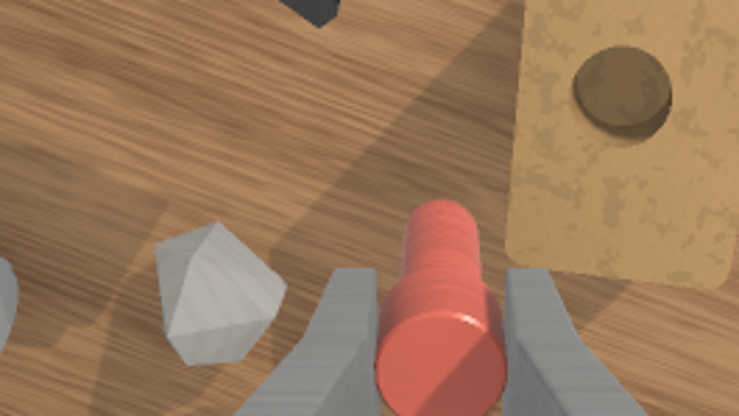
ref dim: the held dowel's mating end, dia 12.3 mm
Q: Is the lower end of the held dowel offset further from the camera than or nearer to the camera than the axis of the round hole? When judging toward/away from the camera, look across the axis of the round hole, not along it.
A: further
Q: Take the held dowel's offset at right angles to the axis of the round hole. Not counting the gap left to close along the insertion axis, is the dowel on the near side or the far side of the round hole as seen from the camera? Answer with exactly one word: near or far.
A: far
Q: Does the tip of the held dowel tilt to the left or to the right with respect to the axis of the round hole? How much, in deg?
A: 10° left
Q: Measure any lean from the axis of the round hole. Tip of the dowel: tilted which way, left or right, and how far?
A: 10° to the left
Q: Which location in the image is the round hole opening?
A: (620, 97)
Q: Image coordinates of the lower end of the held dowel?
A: (440, 233)
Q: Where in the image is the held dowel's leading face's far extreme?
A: (431, 260)
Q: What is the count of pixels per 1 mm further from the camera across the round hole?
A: 6.6
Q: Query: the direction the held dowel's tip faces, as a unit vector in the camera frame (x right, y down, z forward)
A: [0.00, -0.48, 0.88]
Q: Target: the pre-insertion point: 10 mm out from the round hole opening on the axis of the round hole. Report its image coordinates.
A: (617, 115)
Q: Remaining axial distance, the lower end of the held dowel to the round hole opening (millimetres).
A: Can't tell exactly from nearly end-on: probably 0 to 13 mm. A look from the side would settle it.
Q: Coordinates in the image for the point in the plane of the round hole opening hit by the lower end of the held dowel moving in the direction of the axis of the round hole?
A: (443, 228)
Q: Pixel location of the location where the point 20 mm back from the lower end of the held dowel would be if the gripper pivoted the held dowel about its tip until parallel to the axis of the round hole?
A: (415, 281)
